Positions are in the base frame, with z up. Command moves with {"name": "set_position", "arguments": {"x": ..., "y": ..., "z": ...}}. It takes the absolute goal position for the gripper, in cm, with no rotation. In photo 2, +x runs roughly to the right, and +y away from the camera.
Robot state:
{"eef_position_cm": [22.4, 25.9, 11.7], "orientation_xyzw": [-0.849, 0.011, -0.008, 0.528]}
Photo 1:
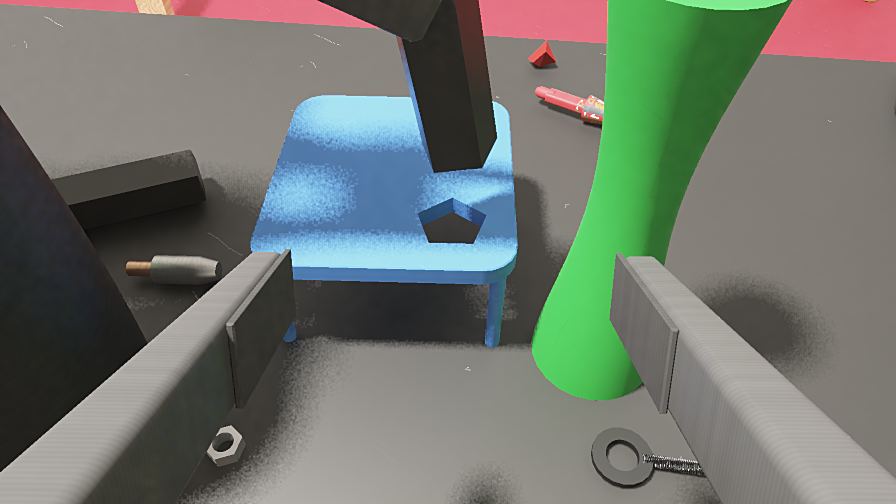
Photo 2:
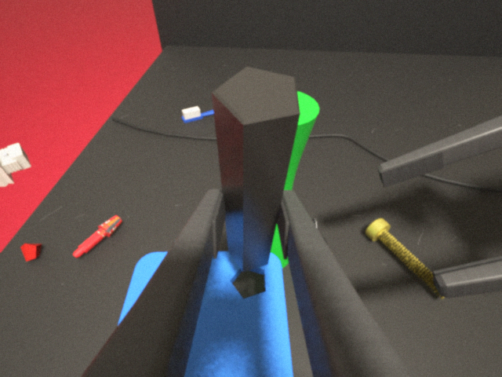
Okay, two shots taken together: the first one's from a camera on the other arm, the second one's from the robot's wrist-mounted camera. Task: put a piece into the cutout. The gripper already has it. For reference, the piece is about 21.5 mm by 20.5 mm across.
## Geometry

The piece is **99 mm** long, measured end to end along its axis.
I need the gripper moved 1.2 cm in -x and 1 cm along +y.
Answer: {"name": "set_position", "arguments": {"x": 21.2, "y": 26.9, "z": 11.7}}
